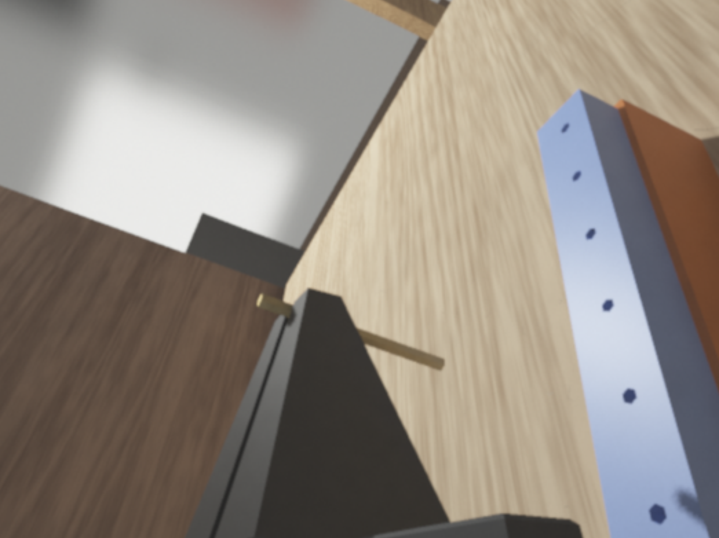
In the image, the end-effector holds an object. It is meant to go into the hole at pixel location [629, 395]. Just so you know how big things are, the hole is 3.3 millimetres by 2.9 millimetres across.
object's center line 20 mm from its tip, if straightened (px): (356, 334)
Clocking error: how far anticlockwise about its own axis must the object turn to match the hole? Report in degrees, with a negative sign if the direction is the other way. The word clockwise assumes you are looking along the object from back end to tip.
0
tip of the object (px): (441, 364)
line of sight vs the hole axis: 44 degrees
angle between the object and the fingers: 100 degrees
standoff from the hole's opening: 29 mm
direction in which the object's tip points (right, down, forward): [0.92, 0.34, 0.19]
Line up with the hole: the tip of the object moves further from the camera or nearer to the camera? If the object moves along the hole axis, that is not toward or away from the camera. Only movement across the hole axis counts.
nearer
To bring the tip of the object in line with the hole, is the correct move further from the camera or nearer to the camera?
nearer
